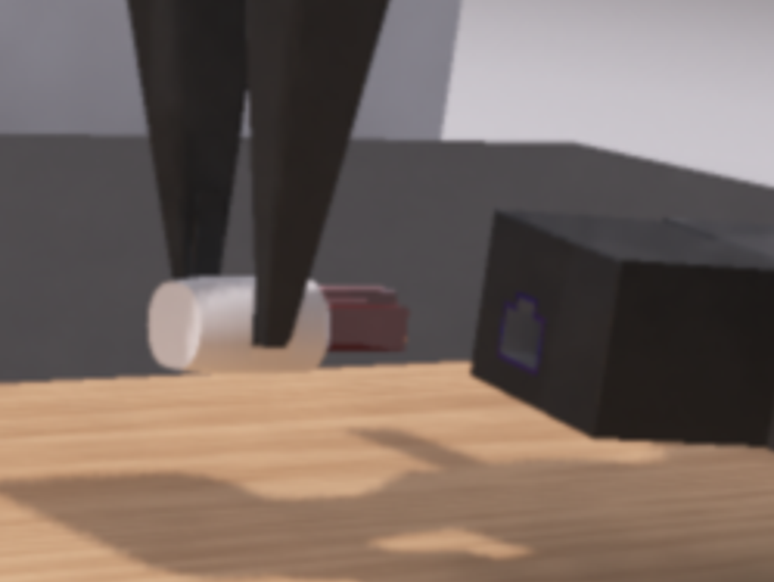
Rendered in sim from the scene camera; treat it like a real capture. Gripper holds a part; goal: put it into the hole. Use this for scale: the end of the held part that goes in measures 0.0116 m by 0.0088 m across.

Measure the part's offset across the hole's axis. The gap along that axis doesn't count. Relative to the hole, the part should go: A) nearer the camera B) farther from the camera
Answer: A

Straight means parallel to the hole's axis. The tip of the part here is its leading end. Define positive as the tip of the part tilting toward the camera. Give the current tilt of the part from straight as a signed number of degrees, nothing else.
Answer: -11

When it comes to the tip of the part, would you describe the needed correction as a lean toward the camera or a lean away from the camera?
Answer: Toward

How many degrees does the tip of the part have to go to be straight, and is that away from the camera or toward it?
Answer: 11°, toward the camera

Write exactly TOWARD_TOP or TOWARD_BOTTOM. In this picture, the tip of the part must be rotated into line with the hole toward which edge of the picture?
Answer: TOWARD_BOTTOM

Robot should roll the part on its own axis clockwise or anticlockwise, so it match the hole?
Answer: clockwise
